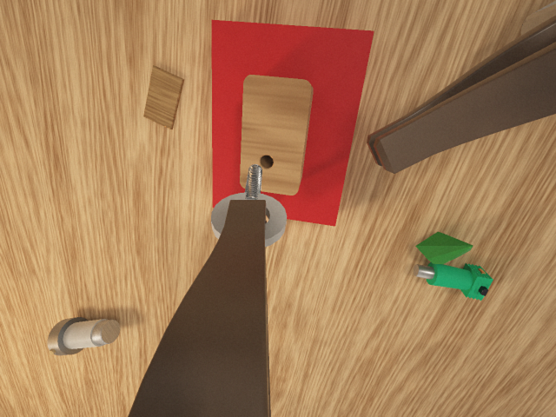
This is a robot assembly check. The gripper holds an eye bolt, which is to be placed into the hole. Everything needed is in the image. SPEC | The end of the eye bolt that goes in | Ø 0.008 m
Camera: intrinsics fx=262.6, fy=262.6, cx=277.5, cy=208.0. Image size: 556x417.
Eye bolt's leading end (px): (255, 170)
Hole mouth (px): (266, 162)
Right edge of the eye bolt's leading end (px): (262, 169)
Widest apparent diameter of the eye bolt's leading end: 14 px
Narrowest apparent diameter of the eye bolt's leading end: 12 px
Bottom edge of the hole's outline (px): (266, 168)
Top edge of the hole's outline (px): (266, 155)
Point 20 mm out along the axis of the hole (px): (259, 169)
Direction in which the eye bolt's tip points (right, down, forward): [0.00, -0.64, 0.77]
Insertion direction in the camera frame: [0.16, -0.37, 0.91]
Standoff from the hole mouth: 21 mm
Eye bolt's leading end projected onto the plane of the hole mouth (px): (263, 162)
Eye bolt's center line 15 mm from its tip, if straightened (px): (248, 176)
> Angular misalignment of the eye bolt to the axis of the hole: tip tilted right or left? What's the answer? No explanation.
Left
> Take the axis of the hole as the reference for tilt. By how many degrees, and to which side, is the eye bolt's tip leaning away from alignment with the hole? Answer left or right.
9 degrees, left
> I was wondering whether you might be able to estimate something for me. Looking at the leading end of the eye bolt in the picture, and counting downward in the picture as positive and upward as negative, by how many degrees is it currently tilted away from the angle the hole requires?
-18°
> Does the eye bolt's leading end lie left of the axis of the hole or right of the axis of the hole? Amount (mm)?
2 mm left
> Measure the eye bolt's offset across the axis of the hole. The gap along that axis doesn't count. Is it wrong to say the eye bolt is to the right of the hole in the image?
Yes
